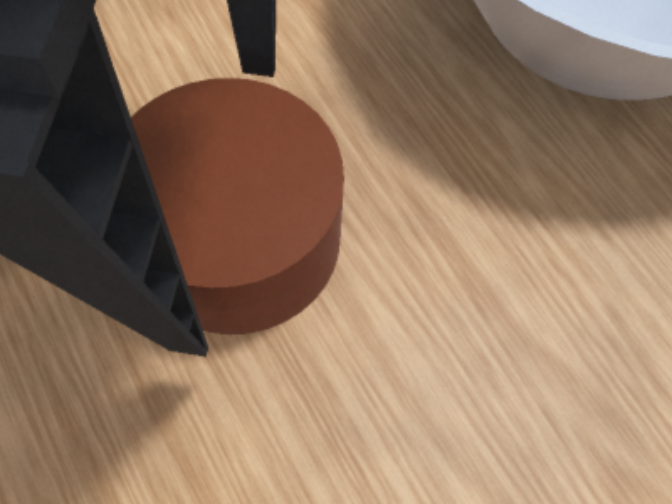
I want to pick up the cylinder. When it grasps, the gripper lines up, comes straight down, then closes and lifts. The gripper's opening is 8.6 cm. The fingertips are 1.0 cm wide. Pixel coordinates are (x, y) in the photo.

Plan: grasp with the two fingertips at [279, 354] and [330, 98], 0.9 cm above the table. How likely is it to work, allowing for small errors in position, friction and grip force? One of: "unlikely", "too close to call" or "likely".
too close to call
